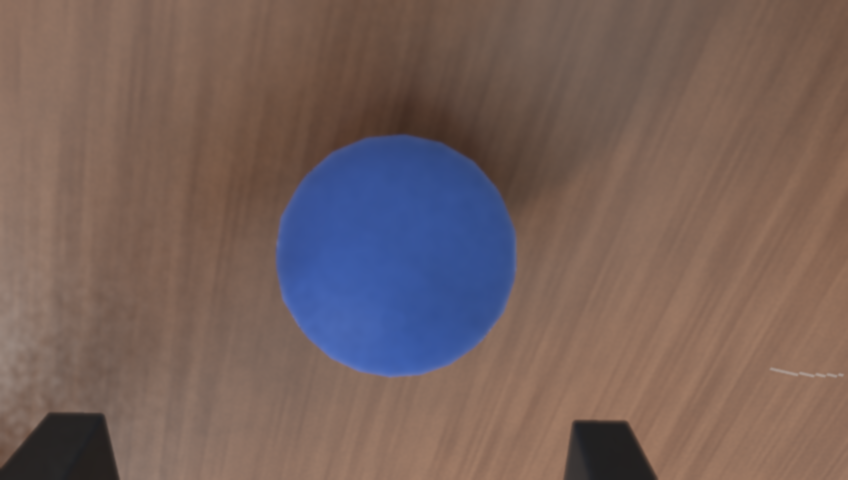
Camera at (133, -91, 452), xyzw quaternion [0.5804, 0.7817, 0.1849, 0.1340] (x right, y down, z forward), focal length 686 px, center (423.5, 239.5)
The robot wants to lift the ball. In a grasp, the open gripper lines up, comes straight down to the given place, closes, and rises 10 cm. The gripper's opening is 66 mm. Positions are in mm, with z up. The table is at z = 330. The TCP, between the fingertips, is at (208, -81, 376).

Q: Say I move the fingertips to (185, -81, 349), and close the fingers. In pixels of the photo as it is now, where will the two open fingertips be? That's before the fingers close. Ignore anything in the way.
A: (192, 248) and (584, 255)

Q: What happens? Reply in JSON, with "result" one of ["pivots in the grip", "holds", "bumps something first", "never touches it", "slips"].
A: {"result": "holds"}
